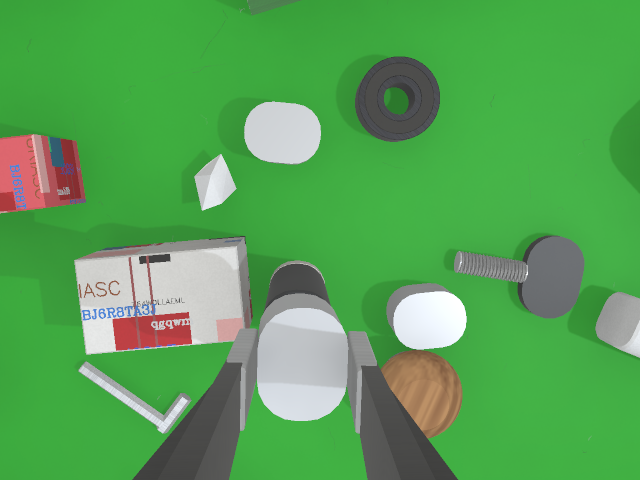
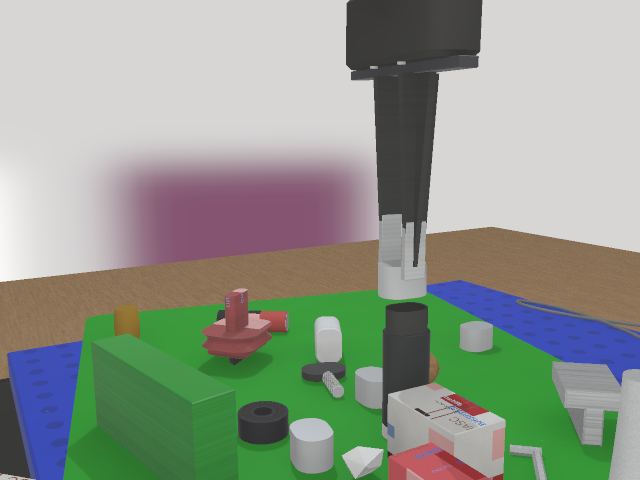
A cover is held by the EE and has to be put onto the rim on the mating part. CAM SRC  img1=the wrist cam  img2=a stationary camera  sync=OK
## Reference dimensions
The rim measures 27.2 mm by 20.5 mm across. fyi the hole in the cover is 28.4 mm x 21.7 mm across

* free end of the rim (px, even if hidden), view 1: [298, 348]
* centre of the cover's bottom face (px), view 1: [299, 344]
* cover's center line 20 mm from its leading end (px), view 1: [302, 364]
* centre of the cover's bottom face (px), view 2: [402, 294]
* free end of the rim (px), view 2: [406, 306]
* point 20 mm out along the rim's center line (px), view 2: [407, 276]
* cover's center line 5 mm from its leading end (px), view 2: [402, 287]
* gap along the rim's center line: 8.3 mm
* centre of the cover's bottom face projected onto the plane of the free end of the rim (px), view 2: [402, 307]
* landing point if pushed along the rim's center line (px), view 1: [298, 337]
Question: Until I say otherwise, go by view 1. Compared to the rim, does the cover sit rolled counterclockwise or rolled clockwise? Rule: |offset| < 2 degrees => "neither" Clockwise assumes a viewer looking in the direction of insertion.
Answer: neither
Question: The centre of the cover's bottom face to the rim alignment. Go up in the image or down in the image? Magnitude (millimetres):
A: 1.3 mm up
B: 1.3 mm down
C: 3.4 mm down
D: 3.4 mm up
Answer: C
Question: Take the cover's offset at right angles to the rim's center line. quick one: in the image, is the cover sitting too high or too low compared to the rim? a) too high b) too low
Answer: a
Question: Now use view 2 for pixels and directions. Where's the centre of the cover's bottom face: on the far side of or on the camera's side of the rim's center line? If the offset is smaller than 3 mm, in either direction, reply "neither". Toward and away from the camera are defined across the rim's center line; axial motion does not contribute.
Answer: neither
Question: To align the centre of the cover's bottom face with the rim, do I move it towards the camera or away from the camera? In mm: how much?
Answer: away, 1.6 mm
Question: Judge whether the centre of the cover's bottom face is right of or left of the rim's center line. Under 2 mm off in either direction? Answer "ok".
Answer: left
